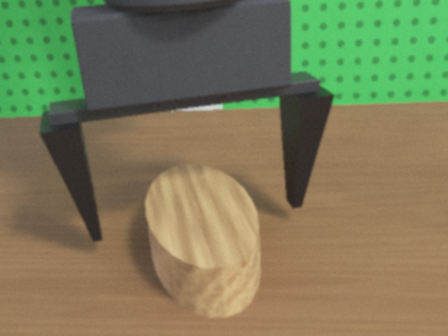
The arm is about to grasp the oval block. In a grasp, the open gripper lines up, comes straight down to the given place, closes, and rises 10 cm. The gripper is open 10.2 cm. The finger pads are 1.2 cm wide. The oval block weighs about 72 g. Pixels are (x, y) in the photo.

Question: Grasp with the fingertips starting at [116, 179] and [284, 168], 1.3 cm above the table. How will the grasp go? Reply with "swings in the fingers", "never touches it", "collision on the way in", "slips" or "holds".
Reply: never touches it
